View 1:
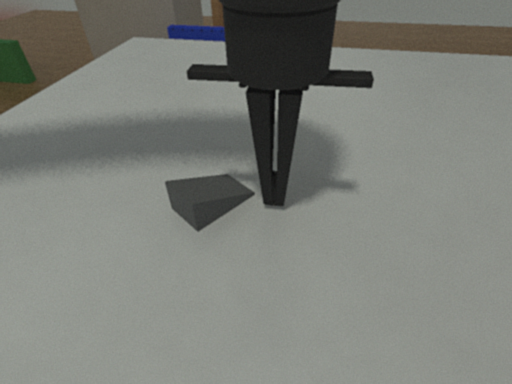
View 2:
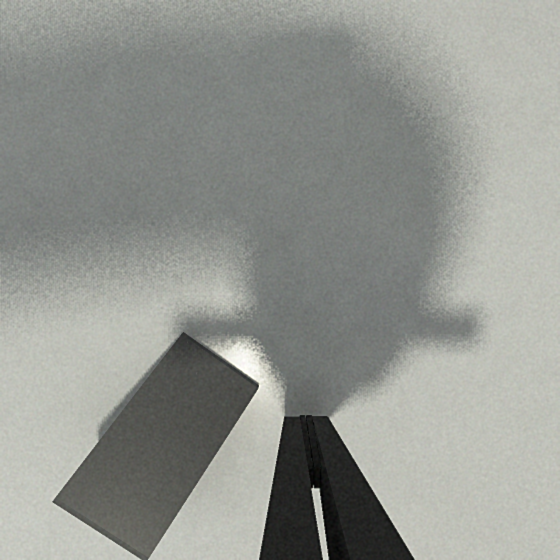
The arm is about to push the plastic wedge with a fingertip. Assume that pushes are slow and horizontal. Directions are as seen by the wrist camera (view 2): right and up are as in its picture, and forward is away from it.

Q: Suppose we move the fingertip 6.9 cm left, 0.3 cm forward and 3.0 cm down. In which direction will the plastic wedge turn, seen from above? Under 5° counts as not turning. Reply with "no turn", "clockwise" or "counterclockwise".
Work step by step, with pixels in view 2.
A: The push goes from (305, 423) to (132, 493).
In view 2, it goes mostly left.
The center of mass is at (157, 447). Projected to the push's height, it's at (162, 439).
The push's line passes below the center of mass.
Pushing left, below the center of mass, turns it clockwise.
Answer: clockwise
